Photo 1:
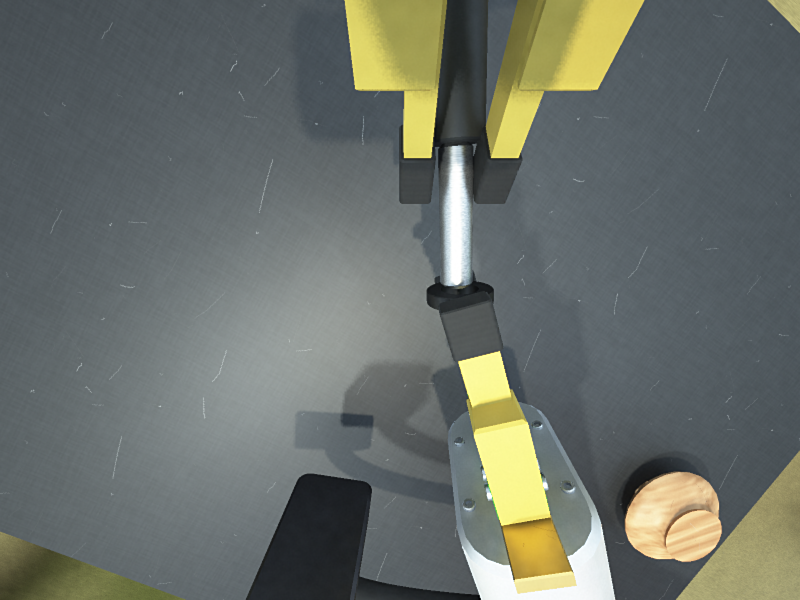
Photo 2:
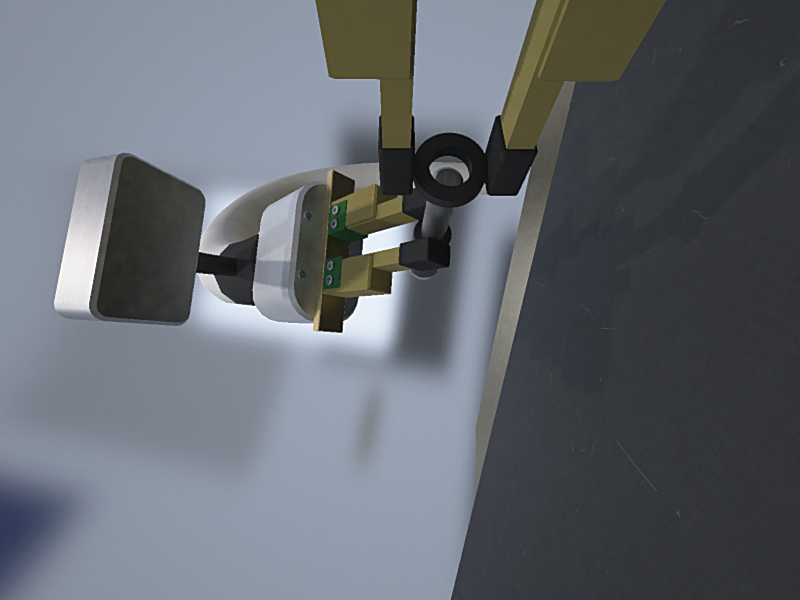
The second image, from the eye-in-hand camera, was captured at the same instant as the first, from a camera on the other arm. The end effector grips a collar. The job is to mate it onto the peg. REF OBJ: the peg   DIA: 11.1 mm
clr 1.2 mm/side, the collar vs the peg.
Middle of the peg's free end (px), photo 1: [456, 285]
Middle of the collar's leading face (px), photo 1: [459, 288]
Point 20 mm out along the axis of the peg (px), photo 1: [456, 336]
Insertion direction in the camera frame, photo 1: [-0.06, -0.95, -0.31]
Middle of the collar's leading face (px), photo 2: [448, 174]
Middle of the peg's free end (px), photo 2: [447, 179]
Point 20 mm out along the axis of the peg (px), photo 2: [459, 140]
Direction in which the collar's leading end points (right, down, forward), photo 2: [-0.01, 0.18, 0.98]
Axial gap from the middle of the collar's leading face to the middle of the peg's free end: 1.3 mm
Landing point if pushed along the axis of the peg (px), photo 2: [447, 176]
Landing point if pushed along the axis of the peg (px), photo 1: [459, 285]

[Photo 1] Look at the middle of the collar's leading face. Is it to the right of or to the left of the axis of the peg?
Right

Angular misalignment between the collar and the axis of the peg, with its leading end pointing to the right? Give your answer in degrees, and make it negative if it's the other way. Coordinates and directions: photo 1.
0

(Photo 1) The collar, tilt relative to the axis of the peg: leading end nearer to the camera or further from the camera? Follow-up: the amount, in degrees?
0°

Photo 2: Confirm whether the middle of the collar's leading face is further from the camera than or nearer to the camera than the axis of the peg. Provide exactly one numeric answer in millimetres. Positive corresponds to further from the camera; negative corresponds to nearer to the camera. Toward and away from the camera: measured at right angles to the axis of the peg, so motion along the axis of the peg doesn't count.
1.1
